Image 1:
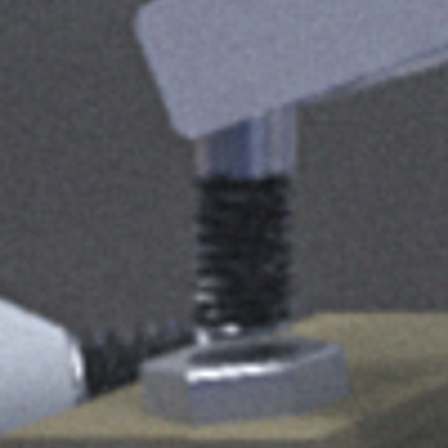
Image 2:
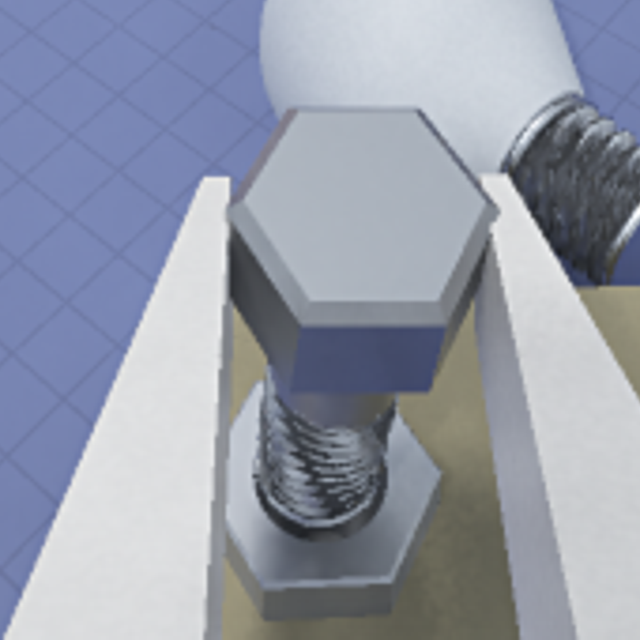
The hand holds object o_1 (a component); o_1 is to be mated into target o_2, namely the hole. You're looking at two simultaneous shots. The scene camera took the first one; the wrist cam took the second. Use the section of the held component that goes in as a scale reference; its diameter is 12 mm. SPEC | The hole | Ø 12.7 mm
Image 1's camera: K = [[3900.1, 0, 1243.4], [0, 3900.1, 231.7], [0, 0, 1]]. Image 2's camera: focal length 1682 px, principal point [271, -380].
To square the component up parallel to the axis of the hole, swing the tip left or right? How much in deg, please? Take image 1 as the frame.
6° right
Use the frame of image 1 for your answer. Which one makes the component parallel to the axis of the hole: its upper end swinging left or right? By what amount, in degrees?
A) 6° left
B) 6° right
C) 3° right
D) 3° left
A
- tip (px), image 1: [243, 329]
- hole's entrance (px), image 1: [242, 353]
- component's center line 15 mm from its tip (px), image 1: [243, 200]
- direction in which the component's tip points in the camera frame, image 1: [-0.03, 0.99, 0.12]
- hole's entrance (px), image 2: [320, 474]
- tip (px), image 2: [317, 464]
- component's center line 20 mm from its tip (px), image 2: [337, 354]
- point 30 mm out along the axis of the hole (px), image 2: [322, 281]
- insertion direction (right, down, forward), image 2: [0.01, 0.83, 0.56]
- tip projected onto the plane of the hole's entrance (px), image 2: [317, 481]
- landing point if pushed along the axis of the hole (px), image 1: [245, 354]
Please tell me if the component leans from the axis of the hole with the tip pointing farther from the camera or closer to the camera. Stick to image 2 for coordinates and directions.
farther
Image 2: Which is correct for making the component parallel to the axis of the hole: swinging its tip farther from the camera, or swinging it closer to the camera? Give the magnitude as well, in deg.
4° closer
